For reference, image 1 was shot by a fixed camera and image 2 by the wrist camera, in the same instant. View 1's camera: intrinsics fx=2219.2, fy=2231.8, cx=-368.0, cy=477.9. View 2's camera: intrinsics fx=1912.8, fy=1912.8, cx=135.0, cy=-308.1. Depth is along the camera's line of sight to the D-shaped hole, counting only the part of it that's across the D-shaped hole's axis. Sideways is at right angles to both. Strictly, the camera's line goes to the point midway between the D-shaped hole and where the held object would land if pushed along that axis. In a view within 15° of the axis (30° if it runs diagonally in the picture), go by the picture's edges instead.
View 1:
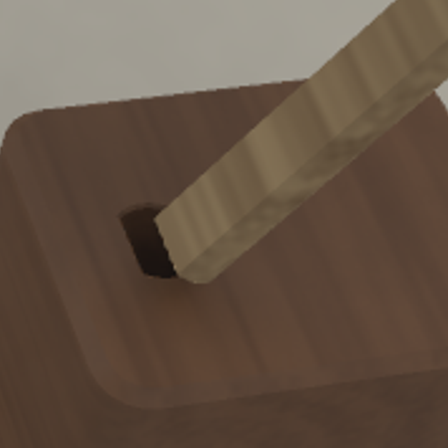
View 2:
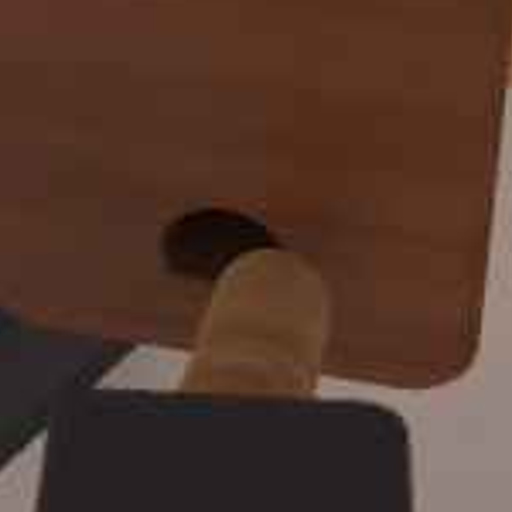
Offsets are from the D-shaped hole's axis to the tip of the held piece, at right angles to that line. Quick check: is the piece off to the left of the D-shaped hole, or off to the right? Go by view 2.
It's off to the right.
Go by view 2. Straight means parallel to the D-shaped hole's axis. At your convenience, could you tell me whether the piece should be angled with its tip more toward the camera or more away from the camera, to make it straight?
Toward
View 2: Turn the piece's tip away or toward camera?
toward
